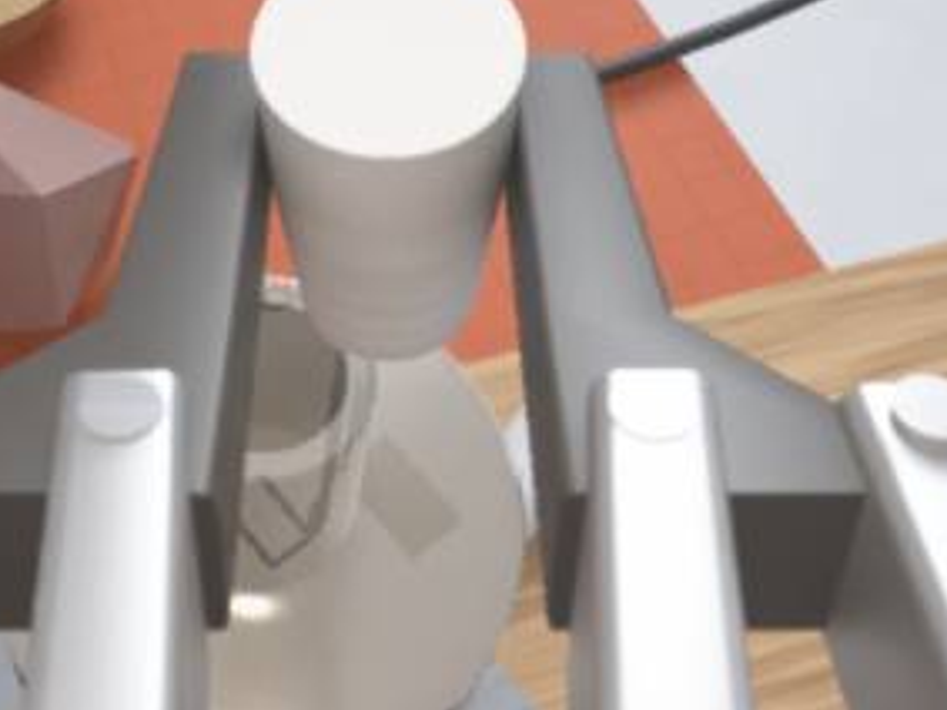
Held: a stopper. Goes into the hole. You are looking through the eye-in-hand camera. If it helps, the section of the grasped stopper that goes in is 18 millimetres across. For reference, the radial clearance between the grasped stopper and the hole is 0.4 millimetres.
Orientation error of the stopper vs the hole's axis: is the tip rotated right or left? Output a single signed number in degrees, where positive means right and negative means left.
5.0
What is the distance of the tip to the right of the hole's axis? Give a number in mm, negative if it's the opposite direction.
11
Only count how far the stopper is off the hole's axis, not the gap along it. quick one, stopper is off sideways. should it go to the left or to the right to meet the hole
to the left
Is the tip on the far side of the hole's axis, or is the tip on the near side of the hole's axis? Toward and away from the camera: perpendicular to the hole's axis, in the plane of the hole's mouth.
near side
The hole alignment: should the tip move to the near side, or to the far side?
far side
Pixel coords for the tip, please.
(388,284)
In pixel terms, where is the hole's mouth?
(264,375)
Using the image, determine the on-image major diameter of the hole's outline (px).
169 px
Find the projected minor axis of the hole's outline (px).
150 px
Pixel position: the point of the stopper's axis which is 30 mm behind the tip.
(388,69)
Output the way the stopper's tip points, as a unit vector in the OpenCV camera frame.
[0.00, 0.57, 0.82]
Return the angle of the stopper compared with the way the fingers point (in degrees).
72.6°
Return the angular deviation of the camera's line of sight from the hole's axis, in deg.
27.5°
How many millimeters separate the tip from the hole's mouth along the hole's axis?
38 mm
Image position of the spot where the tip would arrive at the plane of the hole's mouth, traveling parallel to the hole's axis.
(357,464)
